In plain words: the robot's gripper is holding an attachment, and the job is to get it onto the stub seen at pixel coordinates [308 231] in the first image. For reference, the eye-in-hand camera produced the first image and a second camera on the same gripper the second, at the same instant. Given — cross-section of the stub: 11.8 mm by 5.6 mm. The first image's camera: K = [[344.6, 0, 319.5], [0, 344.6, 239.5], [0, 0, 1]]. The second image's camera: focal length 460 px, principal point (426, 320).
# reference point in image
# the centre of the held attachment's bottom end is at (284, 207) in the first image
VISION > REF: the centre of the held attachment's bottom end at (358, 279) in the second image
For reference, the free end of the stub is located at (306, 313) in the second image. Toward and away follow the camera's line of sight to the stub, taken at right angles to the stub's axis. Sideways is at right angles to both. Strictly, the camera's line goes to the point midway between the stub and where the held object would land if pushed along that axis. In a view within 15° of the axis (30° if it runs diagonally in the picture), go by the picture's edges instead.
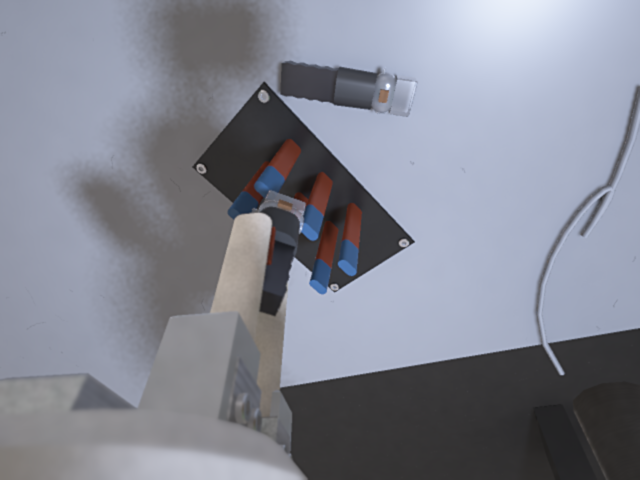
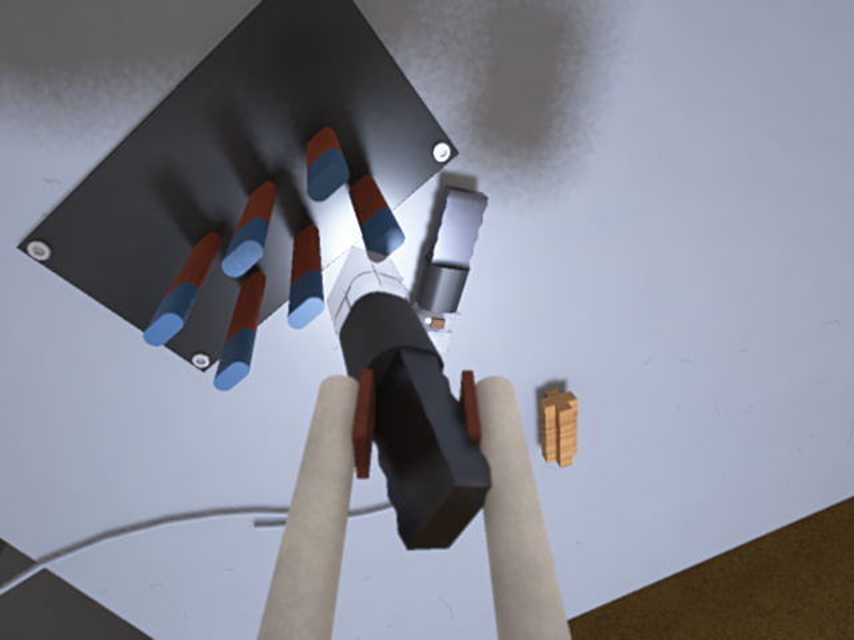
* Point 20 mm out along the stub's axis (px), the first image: (300, 255)
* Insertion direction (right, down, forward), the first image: [0.14, -0.55, 0.82]
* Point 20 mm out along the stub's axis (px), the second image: (305, 353)
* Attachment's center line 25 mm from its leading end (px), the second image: (380, 335)
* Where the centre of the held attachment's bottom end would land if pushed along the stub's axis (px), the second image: (358, 277)
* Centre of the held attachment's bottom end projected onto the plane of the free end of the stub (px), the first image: (284, 205)
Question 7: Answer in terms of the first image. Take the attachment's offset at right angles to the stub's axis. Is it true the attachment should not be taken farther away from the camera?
No
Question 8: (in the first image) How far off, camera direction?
9.0 mm too close to the camera.
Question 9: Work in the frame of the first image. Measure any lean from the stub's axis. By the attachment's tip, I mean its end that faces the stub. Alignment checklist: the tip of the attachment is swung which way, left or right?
left
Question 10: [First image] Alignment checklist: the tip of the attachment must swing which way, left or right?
right
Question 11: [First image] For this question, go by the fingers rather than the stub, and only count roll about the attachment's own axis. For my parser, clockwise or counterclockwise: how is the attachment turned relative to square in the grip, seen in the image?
clockwise
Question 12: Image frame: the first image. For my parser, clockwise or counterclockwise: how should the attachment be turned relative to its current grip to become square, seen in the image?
counterclockwise
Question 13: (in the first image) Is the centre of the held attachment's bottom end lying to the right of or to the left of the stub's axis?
Left
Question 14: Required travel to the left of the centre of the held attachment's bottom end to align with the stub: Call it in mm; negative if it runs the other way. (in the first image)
-15.3
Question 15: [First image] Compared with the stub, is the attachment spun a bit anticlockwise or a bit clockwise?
anticlockwise
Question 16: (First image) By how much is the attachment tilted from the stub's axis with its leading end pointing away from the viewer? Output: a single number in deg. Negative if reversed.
8
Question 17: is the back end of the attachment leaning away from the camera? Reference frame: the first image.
no
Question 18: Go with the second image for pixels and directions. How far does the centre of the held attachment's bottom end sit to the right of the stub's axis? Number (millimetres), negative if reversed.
15.0
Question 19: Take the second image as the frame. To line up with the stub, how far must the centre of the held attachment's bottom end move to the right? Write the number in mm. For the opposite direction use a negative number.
-15.0
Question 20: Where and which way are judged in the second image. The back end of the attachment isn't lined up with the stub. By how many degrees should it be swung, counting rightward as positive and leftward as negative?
-6°
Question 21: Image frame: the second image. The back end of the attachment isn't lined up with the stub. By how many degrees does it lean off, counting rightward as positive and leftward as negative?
+6°
